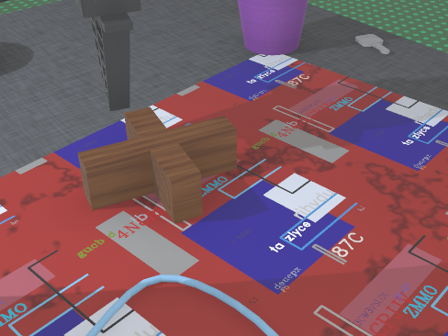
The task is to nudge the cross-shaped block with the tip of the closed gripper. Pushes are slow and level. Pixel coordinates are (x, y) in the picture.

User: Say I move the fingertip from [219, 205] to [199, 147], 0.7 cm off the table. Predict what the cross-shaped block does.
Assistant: It slides, and turns counterclockwise by about 35° (seen from above).
